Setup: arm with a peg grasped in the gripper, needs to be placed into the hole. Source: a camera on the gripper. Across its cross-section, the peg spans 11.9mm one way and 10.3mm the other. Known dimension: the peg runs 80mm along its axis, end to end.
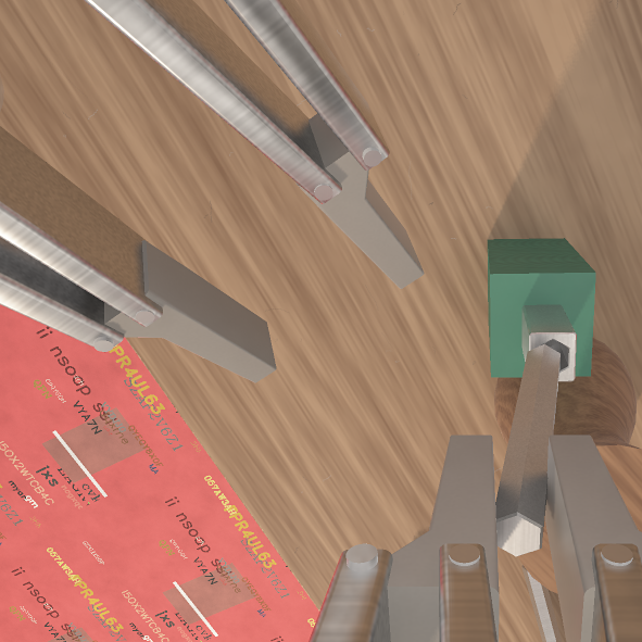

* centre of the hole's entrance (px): (552, 357)
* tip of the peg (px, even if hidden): (543, 360)
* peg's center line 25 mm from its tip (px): (537, 400)
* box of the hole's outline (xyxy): [535, 340, 569, 374]
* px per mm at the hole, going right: 3.1
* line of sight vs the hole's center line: 20°
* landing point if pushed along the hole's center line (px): (542, 357)
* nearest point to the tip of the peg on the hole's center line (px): (553, 361)
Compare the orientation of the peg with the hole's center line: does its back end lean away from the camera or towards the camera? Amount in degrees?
4° away
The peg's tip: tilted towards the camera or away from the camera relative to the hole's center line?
towards
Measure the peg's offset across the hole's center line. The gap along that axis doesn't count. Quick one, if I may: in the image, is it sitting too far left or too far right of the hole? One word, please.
left
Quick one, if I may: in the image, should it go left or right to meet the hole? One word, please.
right
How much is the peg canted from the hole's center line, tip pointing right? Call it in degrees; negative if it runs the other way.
11
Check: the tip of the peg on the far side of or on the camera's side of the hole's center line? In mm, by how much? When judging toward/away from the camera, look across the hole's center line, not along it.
1.2 mm to the camera's side
